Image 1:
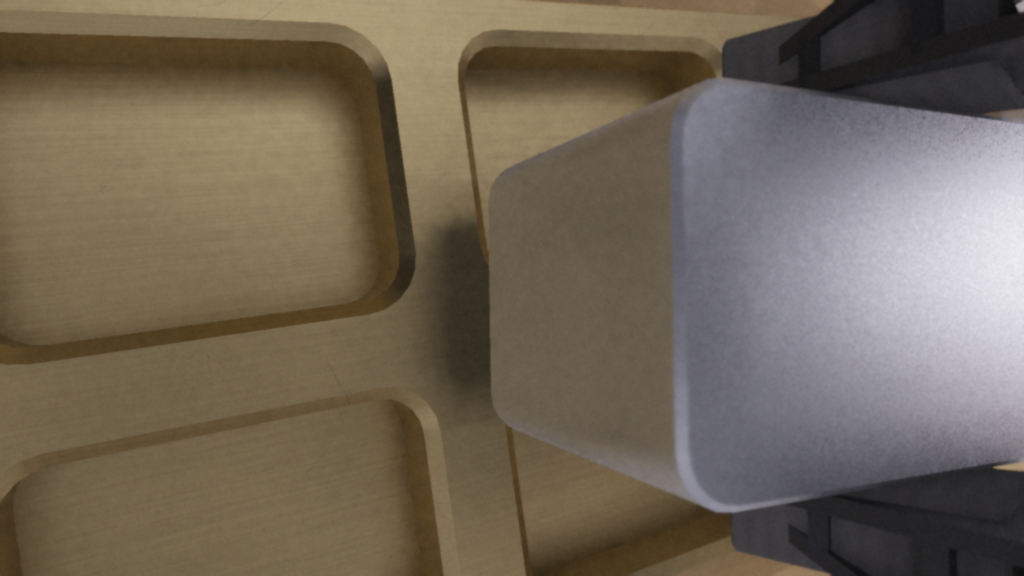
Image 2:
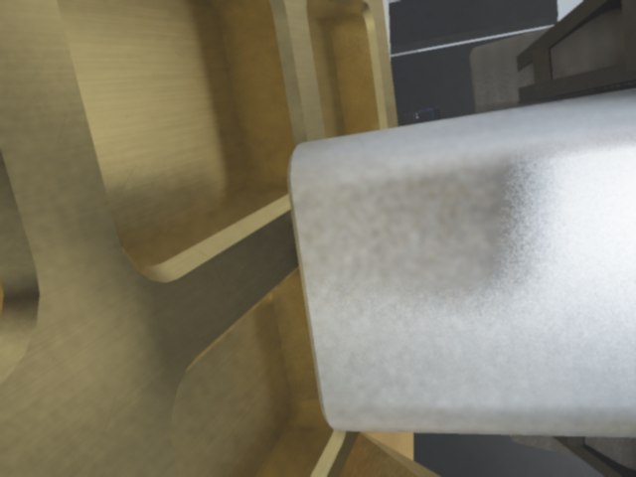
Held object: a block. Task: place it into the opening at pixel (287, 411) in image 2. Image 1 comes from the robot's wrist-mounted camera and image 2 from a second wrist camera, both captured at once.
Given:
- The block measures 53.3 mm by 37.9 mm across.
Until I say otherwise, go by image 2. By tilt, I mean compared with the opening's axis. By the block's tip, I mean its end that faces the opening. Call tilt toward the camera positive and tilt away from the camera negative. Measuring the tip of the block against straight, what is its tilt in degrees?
+2°

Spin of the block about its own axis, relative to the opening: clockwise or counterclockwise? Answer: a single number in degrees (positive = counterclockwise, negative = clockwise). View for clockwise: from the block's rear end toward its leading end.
-7

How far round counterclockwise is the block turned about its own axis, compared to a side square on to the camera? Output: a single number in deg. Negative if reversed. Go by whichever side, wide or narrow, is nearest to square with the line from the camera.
10

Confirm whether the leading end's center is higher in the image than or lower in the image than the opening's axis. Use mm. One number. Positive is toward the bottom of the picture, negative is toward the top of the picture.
-26

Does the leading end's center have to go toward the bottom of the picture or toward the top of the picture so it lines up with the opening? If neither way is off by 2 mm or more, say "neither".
down
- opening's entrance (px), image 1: [620, 154]
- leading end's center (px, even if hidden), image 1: [648, 295]
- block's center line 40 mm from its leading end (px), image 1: [879, 291]
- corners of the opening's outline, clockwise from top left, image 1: [463, 40], [721, 48], [747, 248], [497, 282]
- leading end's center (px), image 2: [357, 258]
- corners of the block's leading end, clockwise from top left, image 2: [281, 150], [376, 146], [398, 317], [325, 440]
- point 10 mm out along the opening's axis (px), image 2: [342, 415]
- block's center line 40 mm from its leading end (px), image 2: [629, 234]
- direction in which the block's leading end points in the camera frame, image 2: [-0.94, 0.09, 0.33]
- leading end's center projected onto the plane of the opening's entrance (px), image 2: [282, 261]
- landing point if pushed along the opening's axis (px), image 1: [599, 298]
